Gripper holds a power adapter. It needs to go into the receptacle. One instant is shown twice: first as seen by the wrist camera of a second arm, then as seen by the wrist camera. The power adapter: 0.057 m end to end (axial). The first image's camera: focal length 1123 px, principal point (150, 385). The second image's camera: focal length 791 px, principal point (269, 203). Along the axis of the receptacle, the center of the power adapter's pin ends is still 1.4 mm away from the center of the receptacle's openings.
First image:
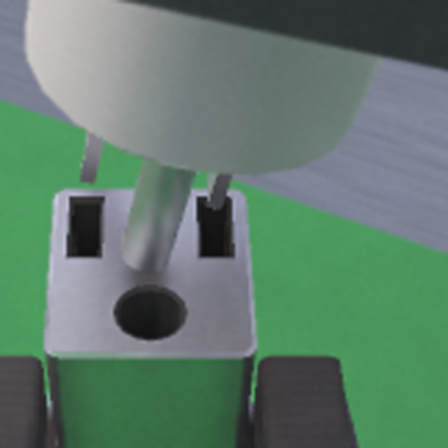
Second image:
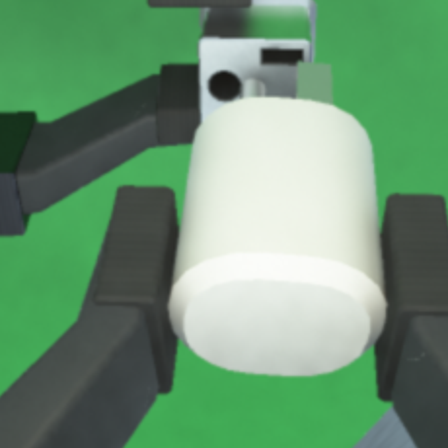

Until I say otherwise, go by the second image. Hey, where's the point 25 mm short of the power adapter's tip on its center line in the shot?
(280, 178)
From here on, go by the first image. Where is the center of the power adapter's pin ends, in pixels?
(148, 212)
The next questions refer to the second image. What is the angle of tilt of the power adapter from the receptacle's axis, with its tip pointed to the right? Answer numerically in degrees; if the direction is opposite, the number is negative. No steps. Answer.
0
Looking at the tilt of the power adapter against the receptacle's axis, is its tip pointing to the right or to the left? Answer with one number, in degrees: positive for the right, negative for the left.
0
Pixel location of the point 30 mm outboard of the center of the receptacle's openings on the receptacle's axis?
(248, 166)
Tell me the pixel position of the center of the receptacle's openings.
(254, 86)
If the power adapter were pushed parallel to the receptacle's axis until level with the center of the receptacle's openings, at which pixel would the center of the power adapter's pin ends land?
(283, 86)
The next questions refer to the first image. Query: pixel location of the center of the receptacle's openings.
(150, 265)
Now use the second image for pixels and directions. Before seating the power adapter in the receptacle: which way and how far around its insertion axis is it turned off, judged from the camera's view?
clockwise 4°
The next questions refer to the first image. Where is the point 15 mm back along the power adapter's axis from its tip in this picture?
(182, 91)
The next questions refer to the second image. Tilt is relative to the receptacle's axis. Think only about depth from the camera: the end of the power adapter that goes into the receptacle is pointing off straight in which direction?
Toward the camera
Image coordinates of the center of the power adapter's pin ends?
(283, 89)
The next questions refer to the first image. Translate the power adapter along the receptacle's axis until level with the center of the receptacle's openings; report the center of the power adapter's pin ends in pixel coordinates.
(148, 223)
